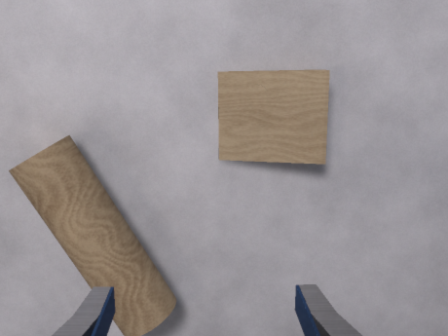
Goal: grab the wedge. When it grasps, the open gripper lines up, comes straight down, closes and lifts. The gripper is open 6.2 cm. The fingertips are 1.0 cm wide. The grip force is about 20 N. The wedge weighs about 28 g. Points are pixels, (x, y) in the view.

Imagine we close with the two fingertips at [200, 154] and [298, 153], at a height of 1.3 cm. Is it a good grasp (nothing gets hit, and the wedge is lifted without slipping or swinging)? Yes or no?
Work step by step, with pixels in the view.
Way in: a finger hits the wedge at [311, 148].
Answer: No
